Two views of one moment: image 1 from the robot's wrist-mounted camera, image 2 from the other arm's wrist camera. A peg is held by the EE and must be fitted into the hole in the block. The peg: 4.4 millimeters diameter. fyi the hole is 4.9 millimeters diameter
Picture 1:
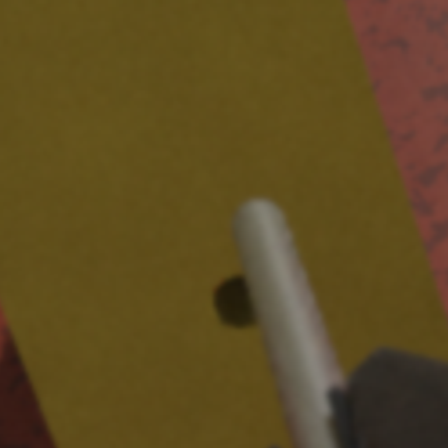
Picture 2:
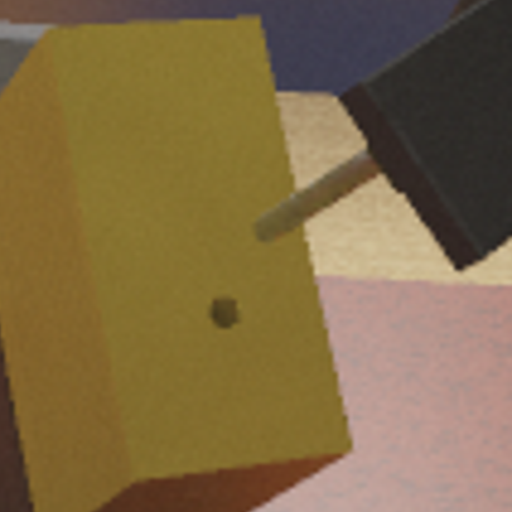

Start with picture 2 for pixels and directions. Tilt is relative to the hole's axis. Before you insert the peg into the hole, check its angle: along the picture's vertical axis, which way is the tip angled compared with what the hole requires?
Up
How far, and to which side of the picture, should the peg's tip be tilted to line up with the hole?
3.0° to the right
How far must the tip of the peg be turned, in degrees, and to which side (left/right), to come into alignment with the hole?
3.0 degrees, right
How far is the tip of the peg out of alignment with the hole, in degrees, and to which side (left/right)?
3.0 degrees, left
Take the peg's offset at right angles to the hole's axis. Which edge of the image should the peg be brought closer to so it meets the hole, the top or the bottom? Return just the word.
bottom
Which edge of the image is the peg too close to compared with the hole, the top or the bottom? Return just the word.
top
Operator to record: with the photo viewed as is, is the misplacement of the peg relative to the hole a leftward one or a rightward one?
Rightward
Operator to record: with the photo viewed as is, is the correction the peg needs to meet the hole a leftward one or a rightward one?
Leftward
